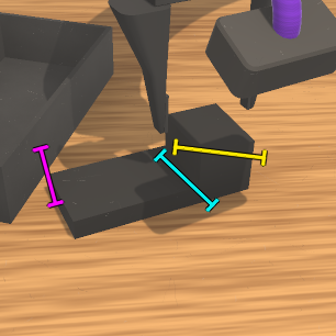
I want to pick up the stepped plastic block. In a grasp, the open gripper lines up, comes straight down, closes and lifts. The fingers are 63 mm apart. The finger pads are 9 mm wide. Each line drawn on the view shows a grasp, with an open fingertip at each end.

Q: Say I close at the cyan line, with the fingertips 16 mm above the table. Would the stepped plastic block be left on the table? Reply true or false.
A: true
